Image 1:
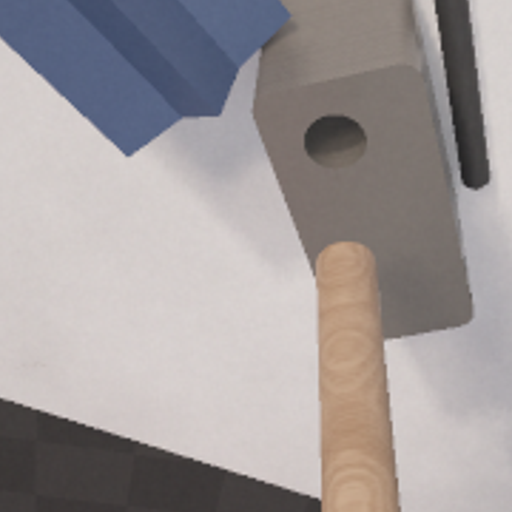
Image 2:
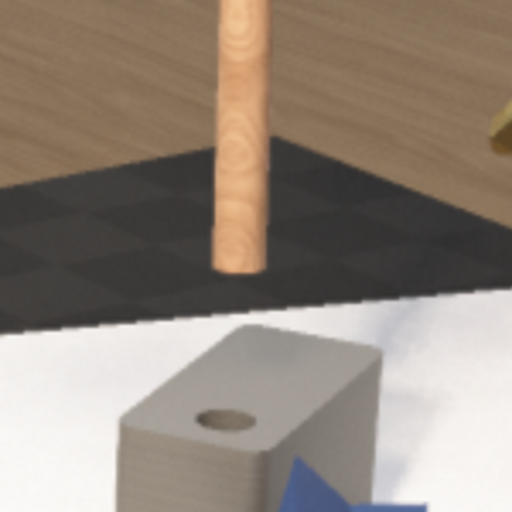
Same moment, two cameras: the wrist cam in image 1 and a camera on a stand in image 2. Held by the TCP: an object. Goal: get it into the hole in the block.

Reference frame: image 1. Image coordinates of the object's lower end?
(346, 265)
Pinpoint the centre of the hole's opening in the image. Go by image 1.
(335, 142)
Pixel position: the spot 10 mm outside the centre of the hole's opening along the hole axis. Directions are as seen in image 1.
(335, 174)
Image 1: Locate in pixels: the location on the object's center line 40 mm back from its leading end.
(358, 470)
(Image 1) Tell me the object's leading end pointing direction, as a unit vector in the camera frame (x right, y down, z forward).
[-0.07, -0.70, 0.71]
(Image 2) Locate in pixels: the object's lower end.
(239, 265)
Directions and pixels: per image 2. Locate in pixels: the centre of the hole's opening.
(226, 420)
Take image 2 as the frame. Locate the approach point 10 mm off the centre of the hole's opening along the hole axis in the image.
(228, 370)
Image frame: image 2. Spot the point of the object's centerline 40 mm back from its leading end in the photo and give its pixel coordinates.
(245, 56)
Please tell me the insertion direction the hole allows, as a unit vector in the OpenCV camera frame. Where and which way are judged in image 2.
[0.01, 0.93, 0.36]
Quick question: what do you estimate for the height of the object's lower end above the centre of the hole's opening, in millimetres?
29.4 mm
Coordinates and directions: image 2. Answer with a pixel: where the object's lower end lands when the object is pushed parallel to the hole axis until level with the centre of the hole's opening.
(230, 412)
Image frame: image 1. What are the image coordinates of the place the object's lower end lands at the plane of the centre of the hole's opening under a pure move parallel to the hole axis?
(345, 160)
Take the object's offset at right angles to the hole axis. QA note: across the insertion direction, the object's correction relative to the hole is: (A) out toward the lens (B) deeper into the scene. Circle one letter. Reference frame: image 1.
A
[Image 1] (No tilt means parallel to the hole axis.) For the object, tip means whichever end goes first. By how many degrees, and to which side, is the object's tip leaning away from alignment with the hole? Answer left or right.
2 degrees, left
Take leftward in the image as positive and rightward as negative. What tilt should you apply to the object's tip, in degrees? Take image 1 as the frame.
-2°
